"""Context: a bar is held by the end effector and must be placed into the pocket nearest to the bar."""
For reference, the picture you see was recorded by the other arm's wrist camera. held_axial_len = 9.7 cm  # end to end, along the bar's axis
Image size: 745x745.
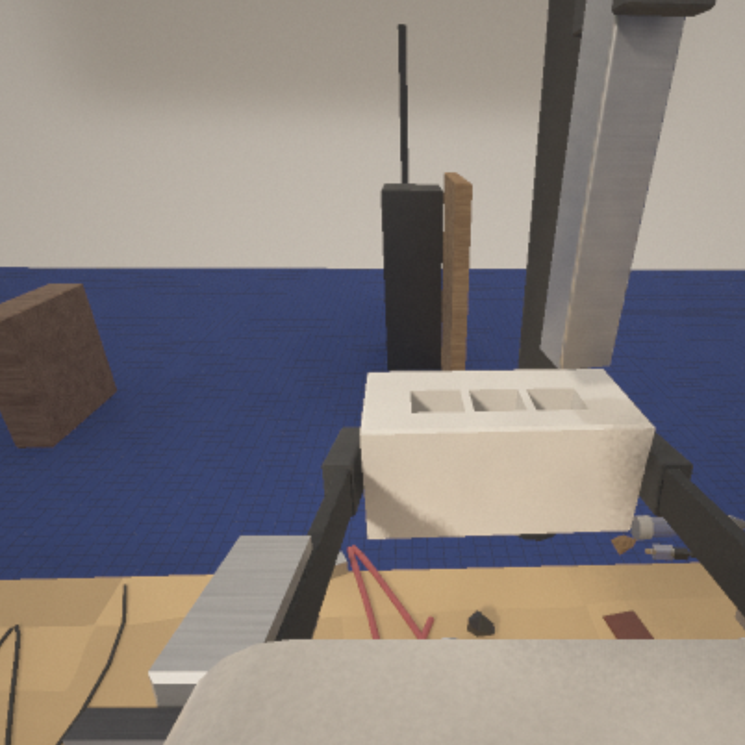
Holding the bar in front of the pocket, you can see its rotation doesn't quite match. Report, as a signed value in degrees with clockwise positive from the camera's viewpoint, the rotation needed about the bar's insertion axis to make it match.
+8 degrees
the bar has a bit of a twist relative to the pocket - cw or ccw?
ccw
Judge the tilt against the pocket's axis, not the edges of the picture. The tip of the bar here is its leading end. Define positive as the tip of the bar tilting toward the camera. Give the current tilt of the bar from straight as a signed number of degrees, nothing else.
-4
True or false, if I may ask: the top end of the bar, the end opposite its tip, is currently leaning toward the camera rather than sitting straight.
True
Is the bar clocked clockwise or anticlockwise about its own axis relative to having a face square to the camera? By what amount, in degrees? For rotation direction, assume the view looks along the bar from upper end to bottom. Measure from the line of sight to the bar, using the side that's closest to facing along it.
anticlockwise, 27°
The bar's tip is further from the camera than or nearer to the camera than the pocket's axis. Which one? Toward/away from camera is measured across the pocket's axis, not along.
nearer
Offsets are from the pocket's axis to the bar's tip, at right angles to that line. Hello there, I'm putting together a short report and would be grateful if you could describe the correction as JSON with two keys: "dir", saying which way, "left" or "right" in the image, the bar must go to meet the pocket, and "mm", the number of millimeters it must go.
{"dir": "left", "mm": 3.4}
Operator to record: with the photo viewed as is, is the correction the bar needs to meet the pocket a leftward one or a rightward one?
Leftward
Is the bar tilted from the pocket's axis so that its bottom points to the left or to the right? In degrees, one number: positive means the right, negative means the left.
-1
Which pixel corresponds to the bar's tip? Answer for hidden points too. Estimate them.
[574, 356]
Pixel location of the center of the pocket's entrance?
[556, 398]
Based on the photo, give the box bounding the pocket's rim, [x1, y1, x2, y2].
[525, 388, 589, 410]
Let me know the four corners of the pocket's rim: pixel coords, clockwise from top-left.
[525, 388], [574, 388], [589, 409], [536, 410]
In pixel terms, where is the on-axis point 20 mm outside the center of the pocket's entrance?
[564, 333]
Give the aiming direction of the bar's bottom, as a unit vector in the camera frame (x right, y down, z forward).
[-0.02, 0.82, 0.58]
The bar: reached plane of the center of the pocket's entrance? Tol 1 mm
no
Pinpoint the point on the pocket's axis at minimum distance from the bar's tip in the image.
[562, 349]
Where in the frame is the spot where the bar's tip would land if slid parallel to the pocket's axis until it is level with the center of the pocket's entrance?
[566, 406]
